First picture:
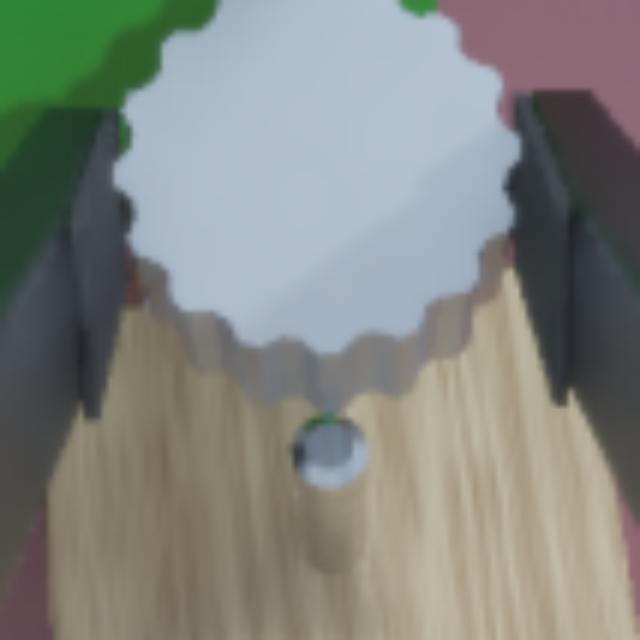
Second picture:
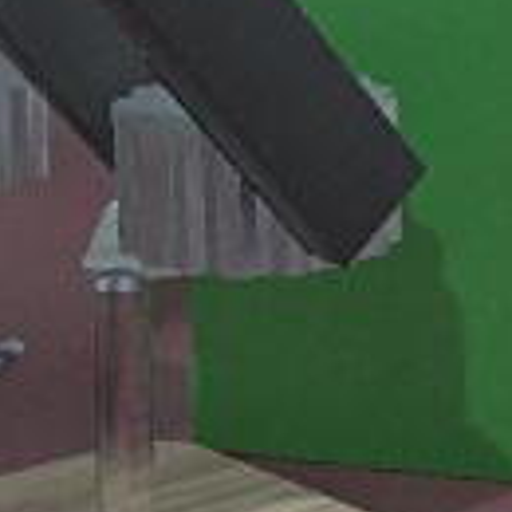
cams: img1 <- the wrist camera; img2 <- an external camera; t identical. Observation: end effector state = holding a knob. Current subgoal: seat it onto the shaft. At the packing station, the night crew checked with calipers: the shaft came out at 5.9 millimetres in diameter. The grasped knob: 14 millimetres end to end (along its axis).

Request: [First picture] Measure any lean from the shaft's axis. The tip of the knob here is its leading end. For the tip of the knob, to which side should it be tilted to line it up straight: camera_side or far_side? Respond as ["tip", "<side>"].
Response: ["tip", "camera_side"]

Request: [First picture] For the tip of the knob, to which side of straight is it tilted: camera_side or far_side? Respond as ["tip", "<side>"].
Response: ["tip", "far_side"]

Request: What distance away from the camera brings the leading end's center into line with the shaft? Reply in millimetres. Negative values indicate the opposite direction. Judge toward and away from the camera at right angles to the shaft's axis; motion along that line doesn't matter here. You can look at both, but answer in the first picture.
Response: -16.9

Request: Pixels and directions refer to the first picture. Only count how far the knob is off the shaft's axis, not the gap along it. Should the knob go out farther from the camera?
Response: No
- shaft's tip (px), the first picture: (329, 446)
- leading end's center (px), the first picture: (320, 235)
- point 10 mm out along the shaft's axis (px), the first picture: (328, 403)
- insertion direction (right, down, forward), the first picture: [0.04, 0.32, 0.95]
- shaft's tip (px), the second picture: (121, 273)
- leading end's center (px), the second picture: (259, 237)
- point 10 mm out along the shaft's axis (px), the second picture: (119, 176)
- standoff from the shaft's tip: 0.9 mm
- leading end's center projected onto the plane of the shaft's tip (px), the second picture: (259, 245)
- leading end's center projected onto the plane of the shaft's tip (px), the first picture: (320, 239)
